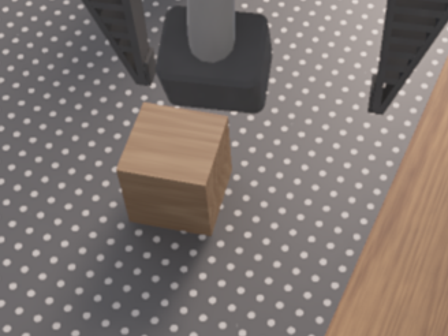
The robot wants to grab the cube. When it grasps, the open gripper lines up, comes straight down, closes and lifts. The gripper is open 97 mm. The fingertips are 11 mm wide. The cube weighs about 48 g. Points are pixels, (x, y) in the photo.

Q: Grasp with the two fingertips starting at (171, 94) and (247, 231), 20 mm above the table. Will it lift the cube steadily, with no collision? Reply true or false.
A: false
